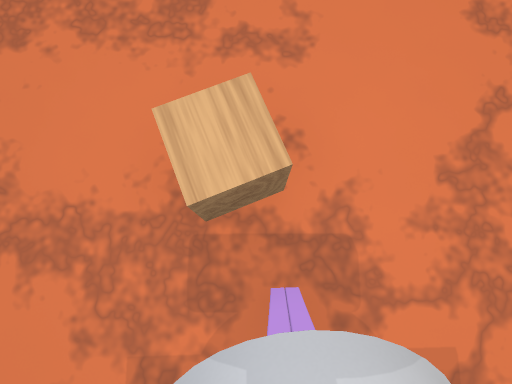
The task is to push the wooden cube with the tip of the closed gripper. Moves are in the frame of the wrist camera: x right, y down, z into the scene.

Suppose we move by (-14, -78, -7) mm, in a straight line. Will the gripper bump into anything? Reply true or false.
true

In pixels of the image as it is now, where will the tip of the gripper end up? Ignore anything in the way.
(248, 99)

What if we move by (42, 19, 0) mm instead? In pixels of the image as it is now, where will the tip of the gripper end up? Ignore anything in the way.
(391, 347)
